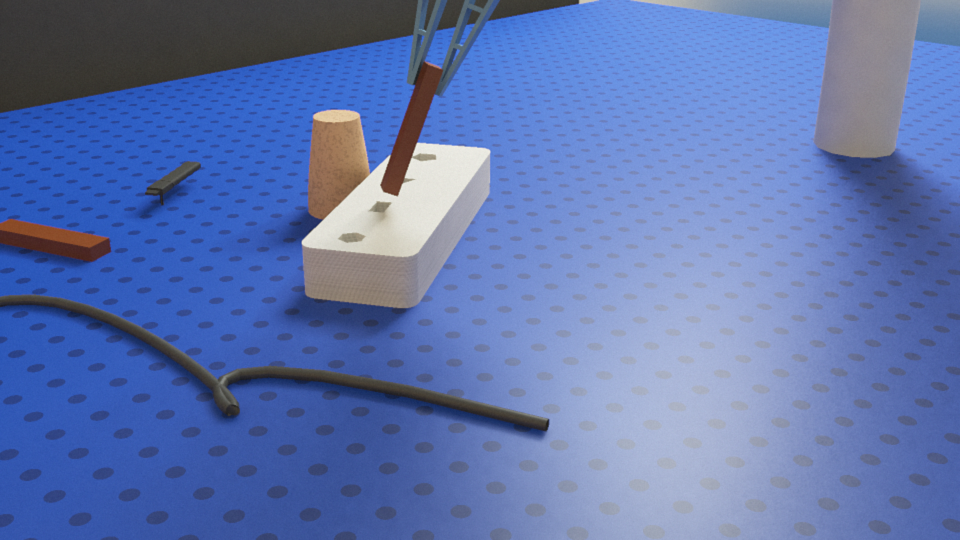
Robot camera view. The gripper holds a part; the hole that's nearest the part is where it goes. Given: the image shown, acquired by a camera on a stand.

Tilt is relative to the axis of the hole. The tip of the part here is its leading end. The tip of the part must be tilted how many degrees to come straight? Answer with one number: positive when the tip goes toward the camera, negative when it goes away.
-7°
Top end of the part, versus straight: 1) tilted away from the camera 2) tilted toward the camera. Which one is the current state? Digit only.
1
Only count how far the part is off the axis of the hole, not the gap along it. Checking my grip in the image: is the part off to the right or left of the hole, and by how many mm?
Right, 5.2 mm
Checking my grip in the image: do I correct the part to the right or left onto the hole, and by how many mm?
Left, 5.2 mm
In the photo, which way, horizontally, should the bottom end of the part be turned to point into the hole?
Right
